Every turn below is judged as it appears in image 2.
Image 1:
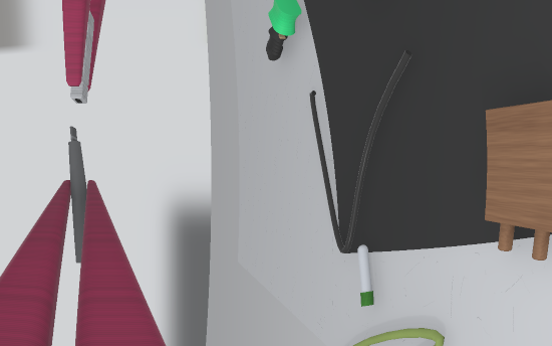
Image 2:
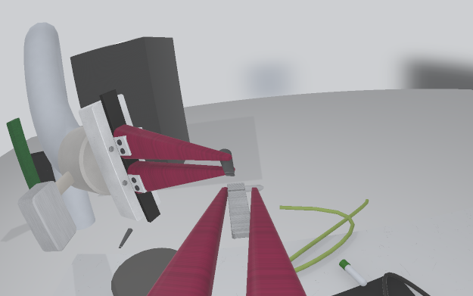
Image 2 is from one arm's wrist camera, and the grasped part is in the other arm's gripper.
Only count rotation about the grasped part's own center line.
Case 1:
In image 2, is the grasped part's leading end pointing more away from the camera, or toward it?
Toward
